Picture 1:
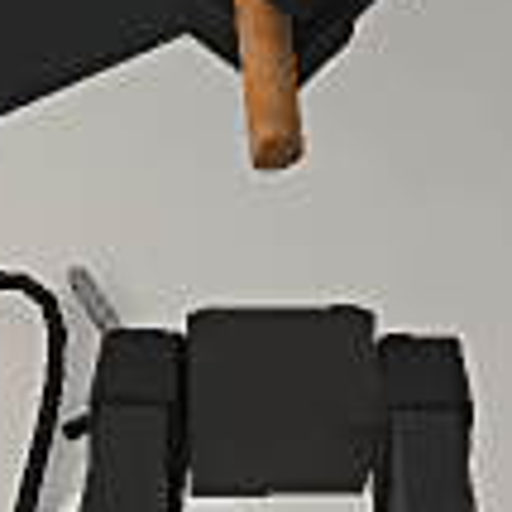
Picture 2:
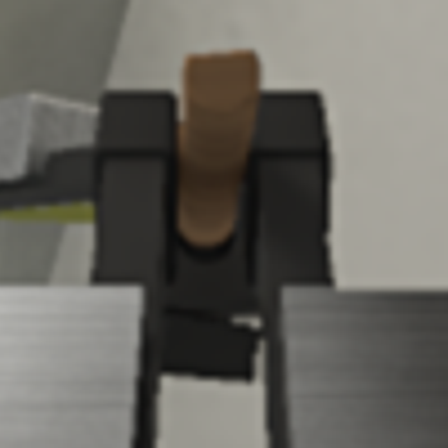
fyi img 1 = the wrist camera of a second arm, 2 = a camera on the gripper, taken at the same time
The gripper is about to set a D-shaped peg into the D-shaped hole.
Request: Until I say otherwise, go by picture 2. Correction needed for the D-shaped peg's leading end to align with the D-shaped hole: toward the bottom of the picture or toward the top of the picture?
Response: Up
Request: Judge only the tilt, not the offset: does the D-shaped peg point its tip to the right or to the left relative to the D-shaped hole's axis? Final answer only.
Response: Left
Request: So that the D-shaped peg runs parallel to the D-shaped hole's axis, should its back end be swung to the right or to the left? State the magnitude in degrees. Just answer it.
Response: Left, 1.7°
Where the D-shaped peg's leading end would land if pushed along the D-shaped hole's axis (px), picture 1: [283, 343]
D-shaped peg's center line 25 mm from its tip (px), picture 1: [258, 8]
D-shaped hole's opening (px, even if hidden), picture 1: [267, 343]
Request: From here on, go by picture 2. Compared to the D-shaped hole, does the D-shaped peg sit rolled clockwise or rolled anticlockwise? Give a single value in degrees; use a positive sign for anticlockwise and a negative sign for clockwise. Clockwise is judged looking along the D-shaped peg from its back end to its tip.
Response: 8.5
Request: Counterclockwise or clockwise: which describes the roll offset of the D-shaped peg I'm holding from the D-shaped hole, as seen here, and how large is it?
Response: Counterclockwise, 8.5°.
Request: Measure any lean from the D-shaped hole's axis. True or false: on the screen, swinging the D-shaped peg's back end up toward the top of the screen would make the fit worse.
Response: True
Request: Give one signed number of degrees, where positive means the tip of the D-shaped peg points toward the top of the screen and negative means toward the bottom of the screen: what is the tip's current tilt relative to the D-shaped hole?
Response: -1.9
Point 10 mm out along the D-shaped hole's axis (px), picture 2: [206, 225]
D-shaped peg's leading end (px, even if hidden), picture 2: [205, 217]
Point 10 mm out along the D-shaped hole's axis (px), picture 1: [263, 272]
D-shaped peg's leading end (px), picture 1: [273, 155]
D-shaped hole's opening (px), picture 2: [206, 235]
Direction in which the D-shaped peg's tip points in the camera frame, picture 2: [0.00, 0.30, 0.95]
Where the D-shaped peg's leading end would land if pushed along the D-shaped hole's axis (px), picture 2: [206, 248]
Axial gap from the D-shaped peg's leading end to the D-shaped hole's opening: 27.9 mm
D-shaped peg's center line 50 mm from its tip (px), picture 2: [216, 125]
